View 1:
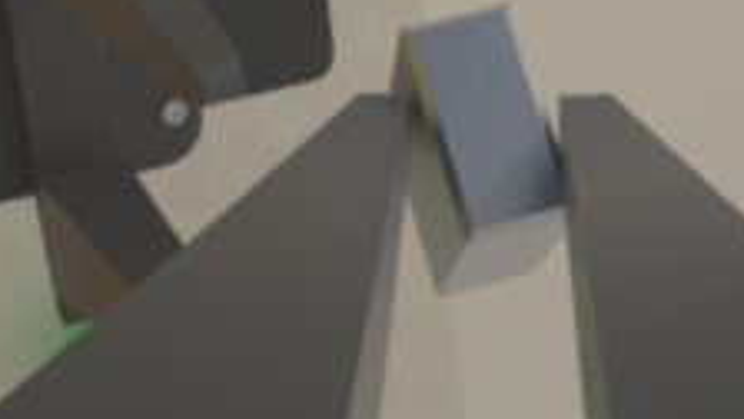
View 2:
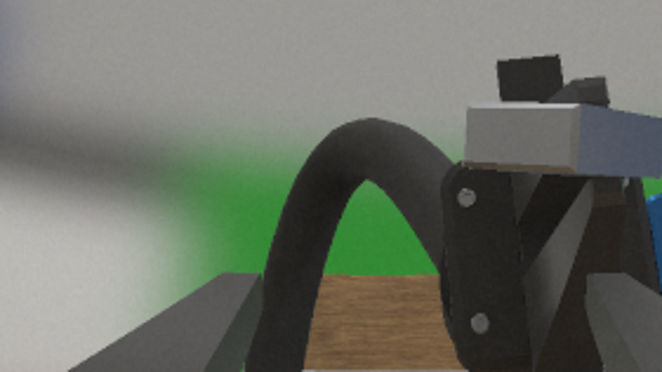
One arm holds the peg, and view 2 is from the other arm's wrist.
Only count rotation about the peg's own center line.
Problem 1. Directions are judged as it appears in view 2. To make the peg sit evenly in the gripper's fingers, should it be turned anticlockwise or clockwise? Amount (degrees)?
17° anticlockwise
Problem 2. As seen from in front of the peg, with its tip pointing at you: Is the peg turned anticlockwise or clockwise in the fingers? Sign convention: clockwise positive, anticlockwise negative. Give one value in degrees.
17
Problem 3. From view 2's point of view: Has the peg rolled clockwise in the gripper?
yes
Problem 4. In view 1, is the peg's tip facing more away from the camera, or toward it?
away
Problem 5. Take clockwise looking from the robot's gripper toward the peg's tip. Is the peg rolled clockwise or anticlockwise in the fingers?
anticlockwise
